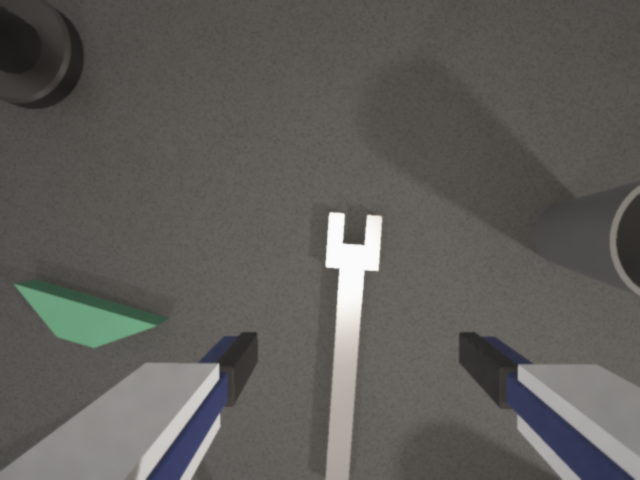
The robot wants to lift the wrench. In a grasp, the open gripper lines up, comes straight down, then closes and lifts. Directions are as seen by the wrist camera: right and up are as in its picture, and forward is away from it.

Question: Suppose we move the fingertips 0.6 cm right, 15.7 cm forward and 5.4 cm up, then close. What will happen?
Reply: It swings in the fingers, since they grip too far from its center of mass.

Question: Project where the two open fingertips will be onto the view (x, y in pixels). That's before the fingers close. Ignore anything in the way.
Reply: [295, 232] and [397, 231]

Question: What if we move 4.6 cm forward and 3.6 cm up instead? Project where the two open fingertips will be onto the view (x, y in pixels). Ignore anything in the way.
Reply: [271, 260] and [428, 259]

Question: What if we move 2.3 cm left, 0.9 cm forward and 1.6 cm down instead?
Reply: [211, 376] and [400, 377]

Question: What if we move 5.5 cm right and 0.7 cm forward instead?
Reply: [381, 343] and [575, 343]

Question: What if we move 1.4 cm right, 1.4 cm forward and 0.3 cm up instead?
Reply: [293, 332] and [478, 332]
